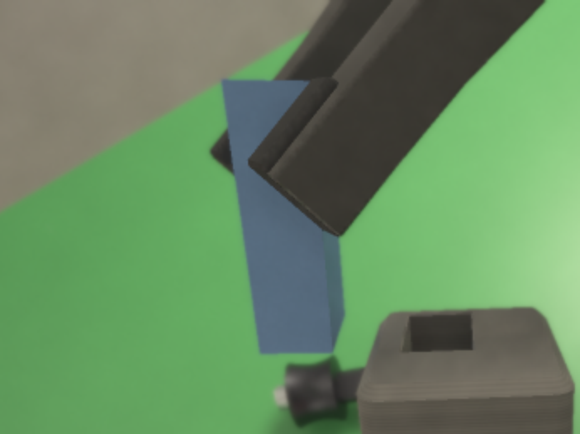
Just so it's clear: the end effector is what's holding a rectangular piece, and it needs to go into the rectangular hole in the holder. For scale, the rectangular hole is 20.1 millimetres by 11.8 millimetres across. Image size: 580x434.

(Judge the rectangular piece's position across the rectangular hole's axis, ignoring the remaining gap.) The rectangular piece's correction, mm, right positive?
23 mm
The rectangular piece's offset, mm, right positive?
-23 mm
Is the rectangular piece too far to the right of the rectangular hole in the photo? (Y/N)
N
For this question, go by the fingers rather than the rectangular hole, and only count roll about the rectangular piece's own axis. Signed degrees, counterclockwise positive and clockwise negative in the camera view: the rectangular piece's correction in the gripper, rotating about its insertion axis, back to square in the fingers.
25.2°
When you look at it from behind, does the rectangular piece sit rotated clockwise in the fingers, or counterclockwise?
clockwise
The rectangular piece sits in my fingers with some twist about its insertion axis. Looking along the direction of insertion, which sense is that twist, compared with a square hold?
Clockwise
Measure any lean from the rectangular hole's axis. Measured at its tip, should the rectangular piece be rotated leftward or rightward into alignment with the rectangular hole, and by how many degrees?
Rightward, 2.5°
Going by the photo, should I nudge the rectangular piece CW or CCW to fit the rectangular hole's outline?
Nudge it 3.0° CW.
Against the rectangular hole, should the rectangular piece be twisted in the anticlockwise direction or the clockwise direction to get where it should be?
clockwise
